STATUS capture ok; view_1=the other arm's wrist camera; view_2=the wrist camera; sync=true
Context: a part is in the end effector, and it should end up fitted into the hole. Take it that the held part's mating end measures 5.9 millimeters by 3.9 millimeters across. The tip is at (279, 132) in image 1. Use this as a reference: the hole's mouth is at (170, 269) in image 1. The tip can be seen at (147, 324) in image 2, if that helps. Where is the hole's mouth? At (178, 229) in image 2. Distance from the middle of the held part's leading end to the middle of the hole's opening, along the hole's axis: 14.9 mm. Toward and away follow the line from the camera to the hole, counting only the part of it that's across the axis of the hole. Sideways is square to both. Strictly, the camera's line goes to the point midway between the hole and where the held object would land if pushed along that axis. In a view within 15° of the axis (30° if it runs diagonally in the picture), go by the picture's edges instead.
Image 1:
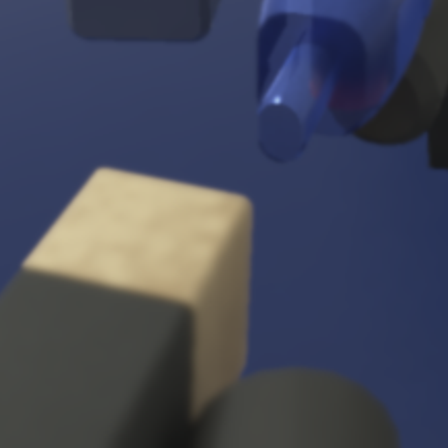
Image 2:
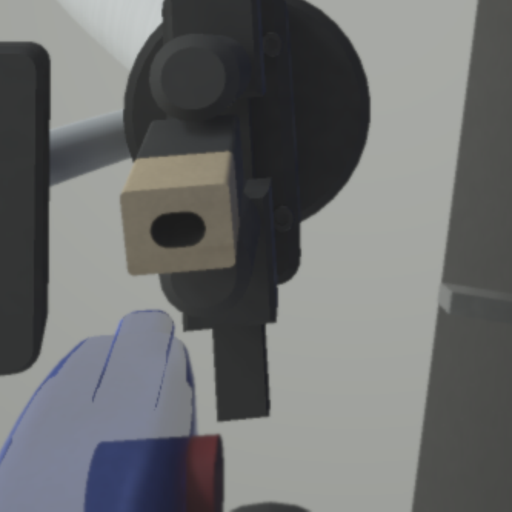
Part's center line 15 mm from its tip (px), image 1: (330, 38)
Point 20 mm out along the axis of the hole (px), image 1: (265, 110)
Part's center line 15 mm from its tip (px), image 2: (117, 427)
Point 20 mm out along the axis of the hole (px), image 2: (153, 328)
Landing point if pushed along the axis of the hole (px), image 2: (166, 252)
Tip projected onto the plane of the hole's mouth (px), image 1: (210, 256)
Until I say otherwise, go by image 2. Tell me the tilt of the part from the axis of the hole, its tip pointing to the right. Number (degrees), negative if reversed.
1
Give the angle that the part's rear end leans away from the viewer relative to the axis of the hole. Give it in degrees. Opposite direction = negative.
0
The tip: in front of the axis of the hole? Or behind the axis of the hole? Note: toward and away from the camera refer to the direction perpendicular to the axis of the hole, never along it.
Behind
